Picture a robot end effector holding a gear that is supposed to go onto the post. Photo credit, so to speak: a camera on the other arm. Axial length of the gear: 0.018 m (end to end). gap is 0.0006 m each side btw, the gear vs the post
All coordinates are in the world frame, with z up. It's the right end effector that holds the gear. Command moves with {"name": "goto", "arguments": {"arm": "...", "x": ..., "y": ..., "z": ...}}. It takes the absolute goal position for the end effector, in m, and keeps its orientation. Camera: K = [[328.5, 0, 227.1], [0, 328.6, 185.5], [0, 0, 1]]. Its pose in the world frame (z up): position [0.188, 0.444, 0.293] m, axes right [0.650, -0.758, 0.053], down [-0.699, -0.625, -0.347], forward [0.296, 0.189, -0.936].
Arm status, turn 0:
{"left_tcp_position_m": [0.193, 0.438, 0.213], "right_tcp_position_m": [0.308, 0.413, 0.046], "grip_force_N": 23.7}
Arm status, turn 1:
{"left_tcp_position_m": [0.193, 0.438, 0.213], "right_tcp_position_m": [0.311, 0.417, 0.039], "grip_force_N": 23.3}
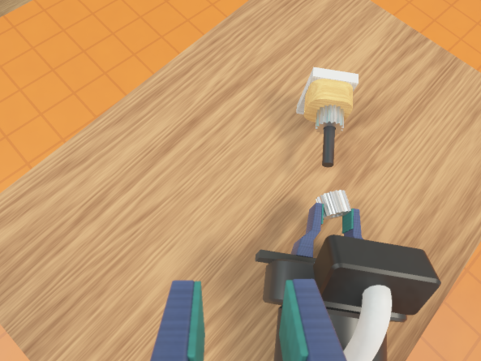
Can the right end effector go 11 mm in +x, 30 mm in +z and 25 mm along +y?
{"name": "goto", "arguments": {"arm": "right", "x": 0.322, "y": 0.442, "z": 0.069}}
